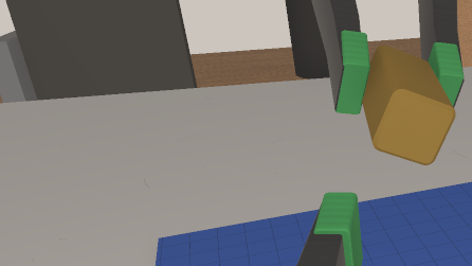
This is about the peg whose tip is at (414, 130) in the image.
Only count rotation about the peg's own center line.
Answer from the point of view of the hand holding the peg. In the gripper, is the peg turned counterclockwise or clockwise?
counterclockwise
